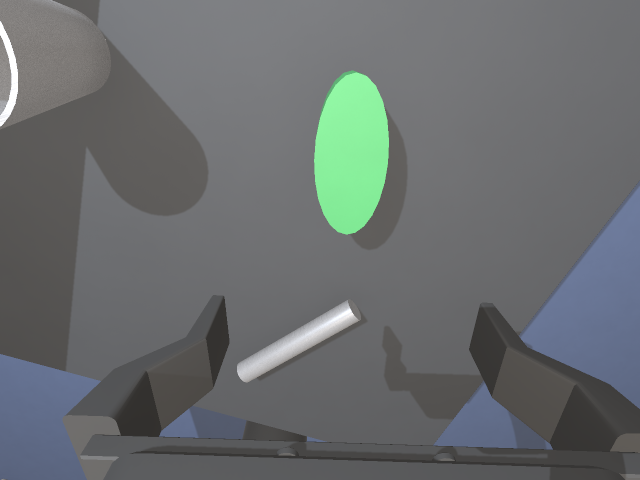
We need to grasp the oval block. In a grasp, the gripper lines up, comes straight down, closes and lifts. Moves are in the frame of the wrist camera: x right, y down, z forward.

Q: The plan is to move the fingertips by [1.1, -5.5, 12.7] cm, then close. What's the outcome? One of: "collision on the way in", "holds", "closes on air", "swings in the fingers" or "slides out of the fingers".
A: holds

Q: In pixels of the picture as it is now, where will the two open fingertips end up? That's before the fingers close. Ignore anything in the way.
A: [287, 203] and [415, 207]
